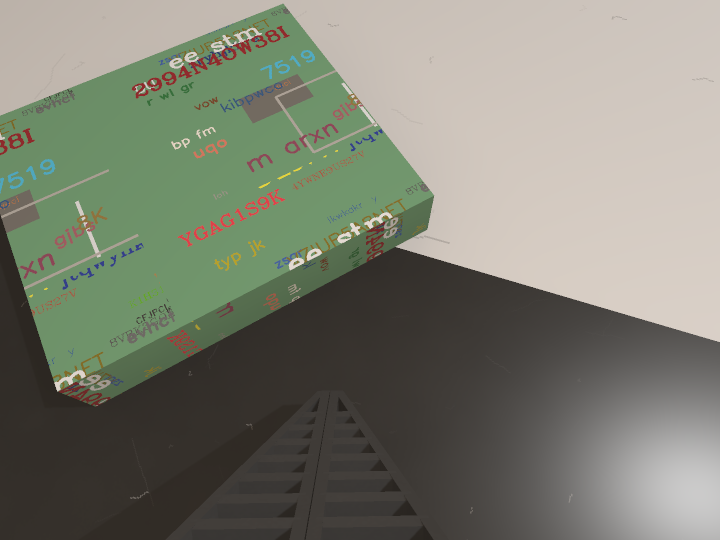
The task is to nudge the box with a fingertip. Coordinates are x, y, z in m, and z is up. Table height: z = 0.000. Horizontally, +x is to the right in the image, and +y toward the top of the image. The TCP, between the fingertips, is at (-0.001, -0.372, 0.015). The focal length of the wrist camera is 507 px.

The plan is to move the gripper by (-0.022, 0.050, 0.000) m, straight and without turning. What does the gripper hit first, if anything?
The box

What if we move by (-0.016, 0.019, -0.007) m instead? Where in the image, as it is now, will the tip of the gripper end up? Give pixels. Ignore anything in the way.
(279, 345)

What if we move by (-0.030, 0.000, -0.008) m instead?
(228, 410)

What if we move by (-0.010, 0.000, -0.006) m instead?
(295, 409)
